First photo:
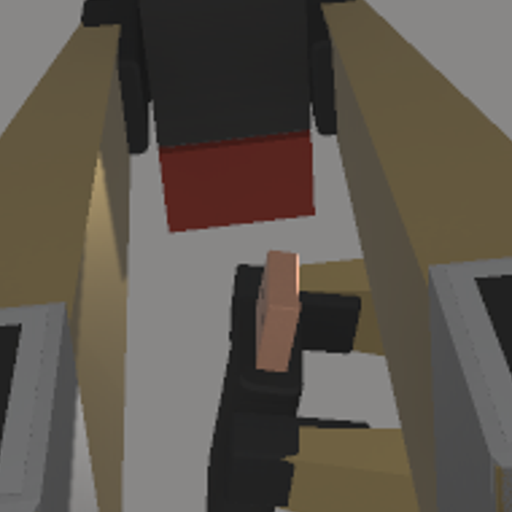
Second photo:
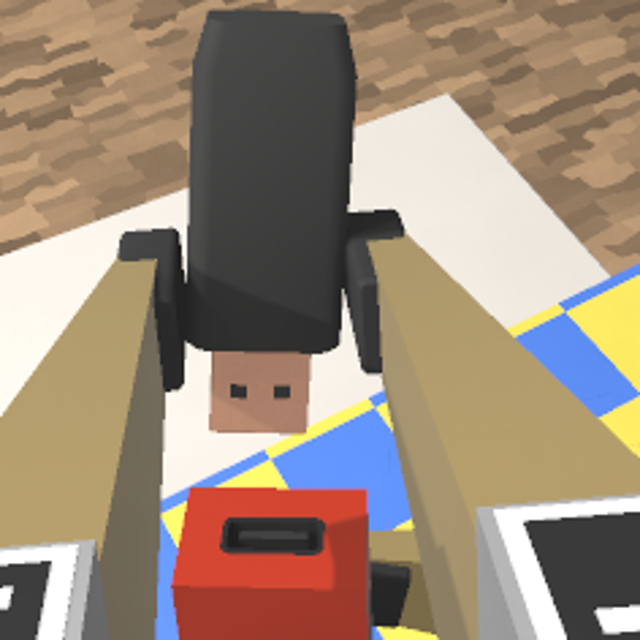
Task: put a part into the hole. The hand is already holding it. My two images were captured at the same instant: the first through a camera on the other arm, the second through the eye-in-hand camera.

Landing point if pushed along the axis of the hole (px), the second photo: (270, 568)
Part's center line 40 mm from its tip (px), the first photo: (242, 474)
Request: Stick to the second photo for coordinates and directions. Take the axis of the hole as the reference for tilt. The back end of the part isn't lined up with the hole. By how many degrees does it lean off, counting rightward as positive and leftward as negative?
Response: +7°
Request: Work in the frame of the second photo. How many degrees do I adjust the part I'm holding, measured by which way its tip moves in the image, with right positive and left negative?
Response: 7°
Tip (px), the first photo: (283, 278)
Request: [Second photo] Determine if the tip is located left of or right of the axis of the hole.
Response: Left
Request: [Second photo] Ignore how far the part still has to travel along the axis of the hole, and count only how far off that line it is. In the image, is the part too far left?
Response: Yes
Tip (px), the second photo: (257, 425)
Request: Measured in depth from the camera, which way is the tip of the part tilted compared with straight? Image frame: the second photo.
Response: Toward the camera
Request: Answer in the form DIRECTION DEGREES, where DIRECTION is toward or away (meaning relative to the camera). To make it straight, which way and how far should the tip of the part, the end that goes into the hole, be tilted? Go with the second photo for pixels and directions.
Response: away 12
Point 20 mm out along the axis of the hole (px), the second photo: (262, 422)
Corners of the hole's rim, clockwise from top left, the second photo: (229, 521), (319, 522), (317, 550), (225, 549)
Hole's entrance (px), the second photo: (272, 535)
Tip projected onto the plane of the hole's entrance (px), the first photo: (275, 149)
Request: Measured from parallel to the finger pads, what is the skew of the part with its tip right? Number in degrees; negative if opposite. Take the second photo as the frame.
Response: -7
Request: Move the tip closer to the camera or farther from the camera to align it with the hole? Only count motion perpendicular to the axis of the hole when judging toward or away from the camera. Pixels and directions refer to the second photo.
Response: Farther
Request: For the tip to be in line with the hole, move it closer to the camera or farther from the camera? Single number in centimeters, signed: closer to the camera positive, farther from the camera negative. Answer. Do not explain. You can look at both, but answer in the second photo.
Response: -0.58
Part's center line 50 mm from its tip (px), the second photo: (275, 27)
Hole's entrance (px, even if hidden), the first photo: (231, 153)
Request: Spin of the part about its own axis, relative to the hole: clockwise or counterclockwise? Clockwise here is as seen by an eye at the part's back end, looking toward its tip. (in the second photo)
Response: Counterclockwise
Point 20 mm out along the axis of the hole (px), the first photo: (240, 259)
